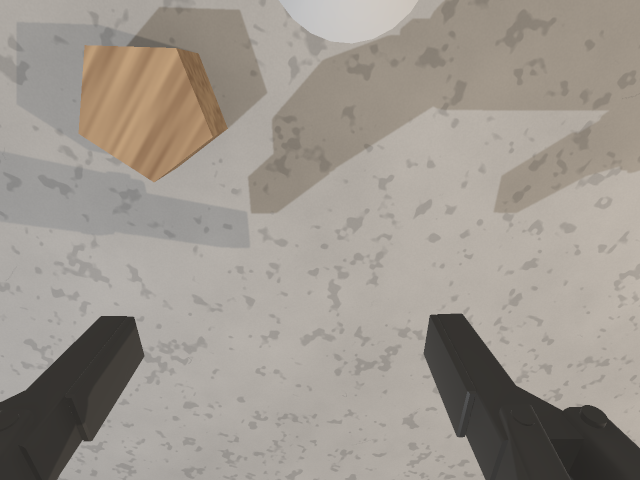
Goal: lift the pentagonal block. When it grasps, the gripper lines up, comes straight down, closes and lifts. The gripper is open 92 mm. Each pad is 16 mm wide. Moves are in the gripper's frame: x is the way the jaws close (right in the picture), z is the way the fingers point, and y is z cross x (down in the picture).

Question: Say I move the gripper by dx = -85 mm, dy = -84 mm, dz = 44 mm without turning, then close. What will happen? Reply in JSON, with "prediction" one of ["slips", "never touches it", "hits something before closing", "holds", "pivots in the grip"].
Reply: {"prediction": "hits something before closing"}

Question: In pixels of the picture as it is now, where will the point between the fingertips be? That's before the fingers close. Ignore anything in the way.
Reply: [30, 50]

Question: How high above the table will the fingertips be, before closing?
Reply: 10 mm

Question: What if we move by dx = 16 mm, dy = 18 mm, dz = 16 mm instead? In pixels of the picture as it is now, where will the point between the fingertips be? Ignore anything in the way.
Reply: [331, 344]

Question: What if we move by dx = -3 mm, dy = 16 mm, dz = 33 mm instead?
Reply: [285, 314]

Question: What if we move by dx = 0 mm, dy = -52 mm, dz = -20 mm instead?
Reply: [266, 201]

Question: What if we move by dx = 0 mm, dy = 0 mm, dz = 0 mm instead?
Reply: [285, 335]
